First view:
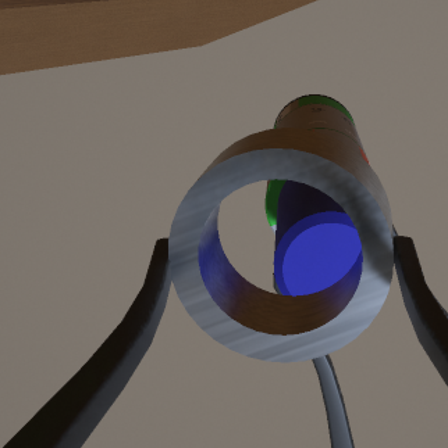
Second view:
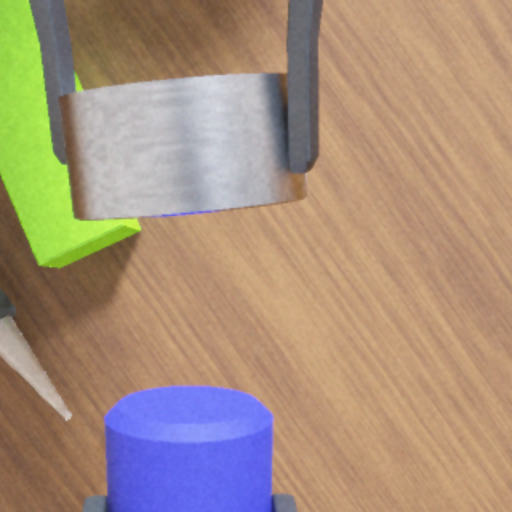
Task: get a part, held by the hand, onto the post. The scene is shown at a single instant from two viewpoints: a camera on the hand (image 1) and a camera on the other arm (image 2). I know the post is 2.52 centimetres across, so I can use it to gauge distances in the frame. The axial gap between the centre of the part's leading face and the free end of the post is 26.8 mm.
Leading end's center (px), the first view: (290, 227)
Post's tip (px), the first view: (330, 269)
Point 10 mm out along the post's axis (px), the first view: (332, 285)
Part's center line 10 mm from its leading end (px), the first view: (285, 244)
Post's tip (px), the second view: (188, 403)
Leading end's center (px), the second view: (190, 208)
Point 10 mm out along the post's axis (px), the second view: (188, 337)
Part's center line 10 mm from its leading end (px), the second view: (184, 142)
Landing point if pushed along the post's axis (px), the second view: (191, 372)
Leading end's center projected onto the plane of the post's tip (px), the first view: (291, 191)
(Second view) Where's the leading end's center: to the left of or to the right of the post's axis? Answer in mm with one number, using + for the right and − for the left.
0.4
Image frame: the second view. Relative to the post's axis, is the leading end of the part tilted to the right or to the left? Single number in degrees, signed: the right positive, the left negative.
5
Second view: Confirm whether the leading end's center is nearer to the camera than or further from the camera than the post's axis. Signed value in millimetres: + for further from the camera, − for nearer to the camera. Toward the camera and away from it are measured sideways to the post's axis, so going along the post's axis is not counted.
19.7
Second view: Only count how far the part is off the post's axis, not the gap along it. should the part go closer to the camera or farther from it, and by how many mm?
closer to the camera, 19.7 mm
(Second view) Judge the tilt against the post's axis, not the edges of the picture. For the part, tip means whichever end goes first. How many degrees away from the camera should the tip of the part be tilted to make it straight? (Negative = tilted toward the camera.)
2°
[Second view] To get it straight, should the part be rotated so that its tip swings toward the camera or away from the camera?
Away from the camera
